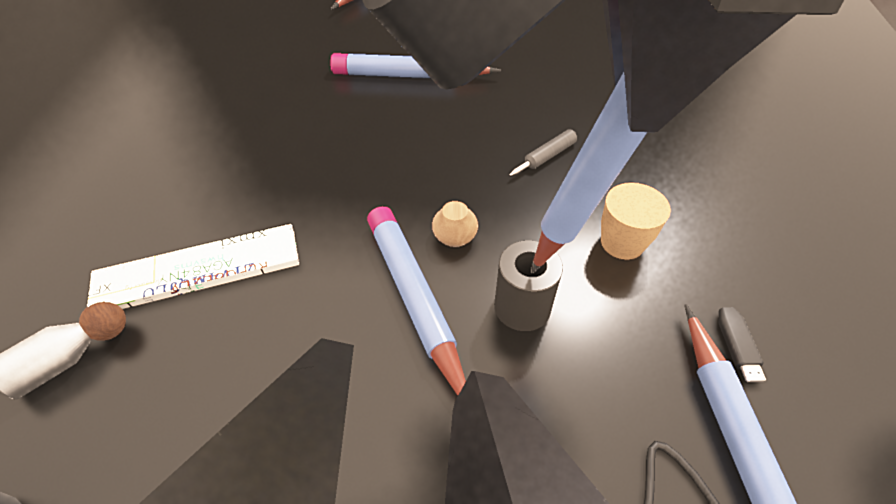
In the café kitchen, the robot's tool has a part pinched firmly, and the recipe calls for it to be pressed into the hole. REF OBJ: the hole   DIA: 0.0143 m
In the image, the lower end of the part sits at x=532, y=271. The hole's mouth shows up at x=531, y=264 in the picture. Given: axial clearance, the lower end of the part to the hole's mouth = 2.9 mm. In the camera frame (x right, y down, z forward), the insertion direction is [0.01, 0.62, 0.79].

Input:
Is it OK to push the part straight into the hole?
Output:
No. Swing the part's top 11.3° to the left and 3.1° away from the viewer, pivoting on its leading end. Move the part 1 mm to the left and 6 mm away from the viewer. Then slide it straight in.
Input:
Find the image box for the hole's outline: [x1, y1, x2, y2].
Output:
[514, 251, 547, 277]
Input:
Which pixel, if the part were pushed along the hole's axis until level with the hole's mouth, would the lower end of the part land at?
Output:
x=531, y=275
